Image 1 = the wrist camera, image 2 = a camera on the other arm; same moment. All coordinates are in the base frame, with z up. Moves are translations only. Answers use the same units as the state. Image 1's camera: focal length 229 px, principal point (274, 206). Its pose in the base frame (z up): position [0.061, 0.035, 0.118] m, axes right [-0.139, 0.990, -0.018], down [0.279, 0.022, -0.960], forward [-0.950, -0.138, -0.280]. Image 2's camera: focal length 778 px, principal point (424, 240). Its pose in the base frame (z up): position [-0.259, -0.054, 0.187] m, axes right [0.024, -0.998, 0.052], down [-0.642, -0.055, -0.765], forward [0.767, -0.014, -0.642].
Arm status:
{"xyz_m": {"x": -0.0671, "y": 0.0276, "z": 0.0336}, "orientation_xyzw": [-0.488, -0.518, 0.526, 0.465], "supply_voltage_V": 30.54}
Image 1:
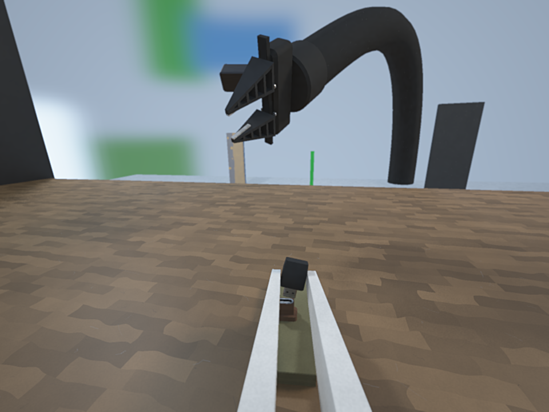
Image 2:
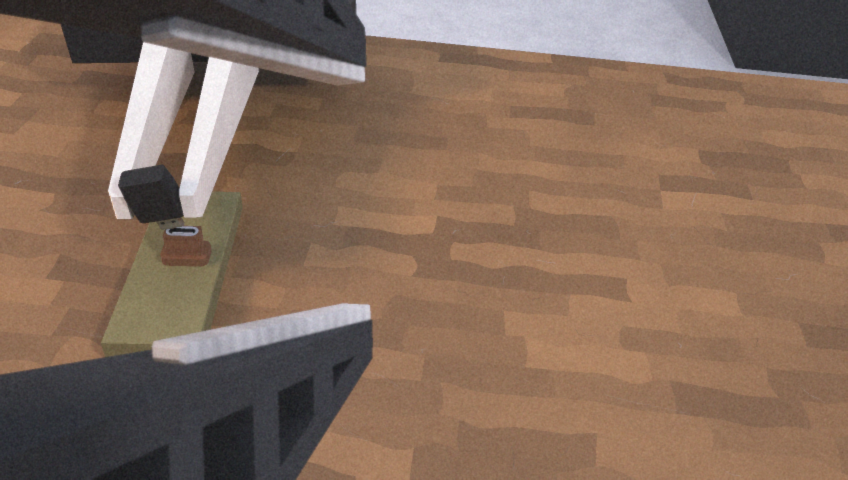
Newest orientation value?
[-0.488, -0.518, 0.526, 0.465]
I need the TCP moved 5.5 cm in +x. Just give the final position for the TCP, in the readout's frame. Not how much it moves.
{"x": -0.0121, "y": 0.0276, "z": 0.0336}
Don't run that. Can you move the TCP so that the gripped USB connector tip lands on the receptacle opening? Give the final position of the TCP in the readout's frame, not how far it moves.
{"x": -0.0662, "y": 0.0252, "z": 0.0309}
